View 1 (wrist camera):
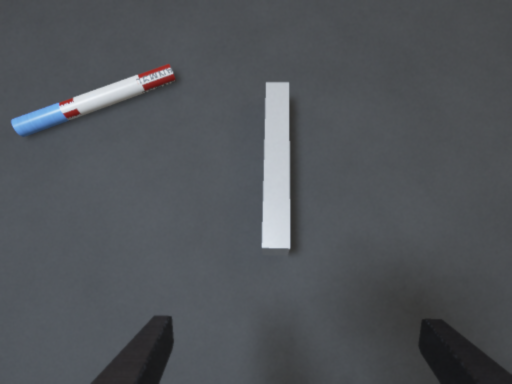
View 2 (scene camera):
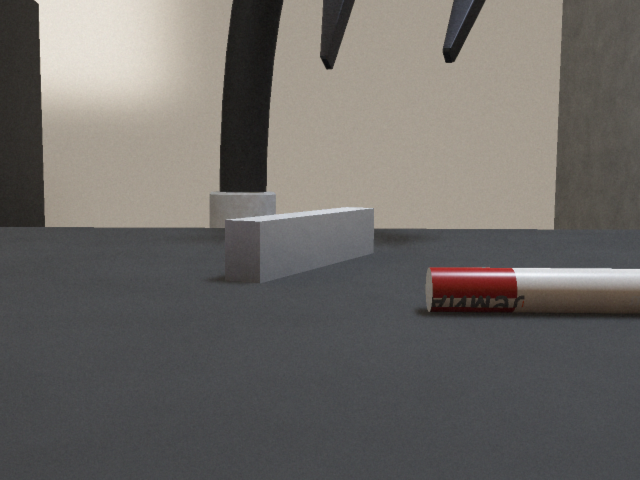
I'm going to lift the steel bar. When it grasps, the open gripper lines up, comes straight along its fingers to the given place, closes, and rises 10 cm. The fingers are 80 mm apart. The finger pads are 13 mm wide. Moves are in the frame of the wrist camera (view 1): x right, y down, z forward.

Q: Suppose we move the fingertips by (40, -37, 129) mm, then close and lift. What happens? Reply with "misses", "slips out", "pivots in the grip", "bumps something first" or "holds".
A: bumps something first

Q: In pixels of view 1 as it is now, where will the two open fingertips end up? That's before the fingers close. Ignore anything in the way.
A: (272, 202) and (382, 203)

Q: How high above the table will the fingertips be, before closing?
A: 15 mm
